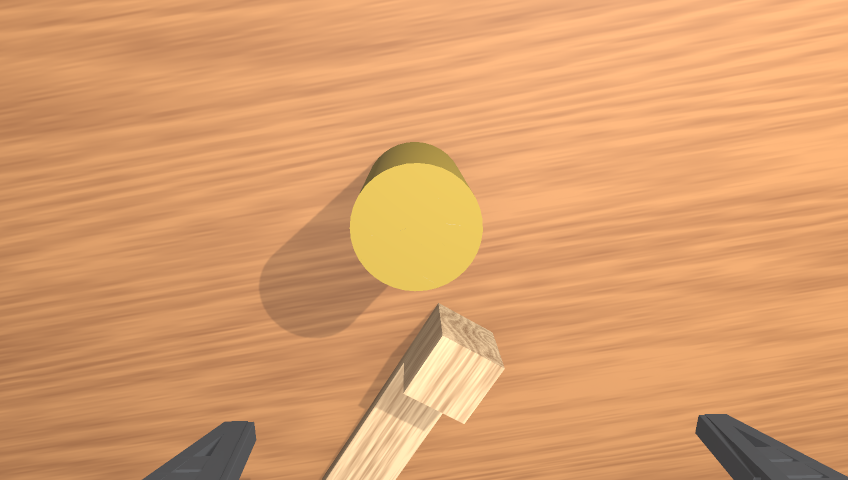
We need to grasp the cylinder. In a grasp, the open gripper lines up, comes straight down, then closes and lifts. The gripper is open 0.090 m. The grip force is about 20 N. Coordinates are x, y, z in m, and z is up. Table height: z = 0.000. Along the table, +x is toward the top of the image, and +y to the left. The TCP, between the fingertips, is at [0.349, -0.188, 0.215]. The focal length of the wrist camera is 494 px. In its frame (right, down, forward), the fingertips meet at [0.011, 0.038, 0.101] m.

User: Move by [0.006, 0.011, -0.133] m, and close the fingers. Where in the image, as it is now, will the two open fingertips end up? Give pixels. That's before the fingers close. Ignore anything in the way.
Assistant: [318, 225] and [515, 224]

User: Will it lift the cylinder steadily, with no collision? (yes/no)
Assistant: yes

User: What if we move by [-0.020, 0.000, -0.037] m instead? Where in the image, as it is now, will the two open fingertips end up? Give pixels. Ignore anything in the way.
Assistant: [301, 404] and [613, 399]

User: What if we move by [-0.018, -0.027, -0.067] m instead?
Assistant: [397, 344] and [656, 341]

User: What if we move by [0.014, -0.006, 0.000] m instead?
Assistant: [279, 368] and [737, 362]

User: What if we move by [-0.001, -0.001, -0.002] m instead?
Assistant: [262, 428] and [693, 421]

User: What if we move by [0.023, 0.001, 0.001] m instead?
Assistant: [237, 328] and [712, 323]

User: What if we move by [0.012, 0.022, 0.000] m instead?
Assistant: [137, 381] and [598, 375]

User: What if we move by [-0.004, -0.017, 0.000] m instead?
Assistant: [339, 444] and [770, 437]
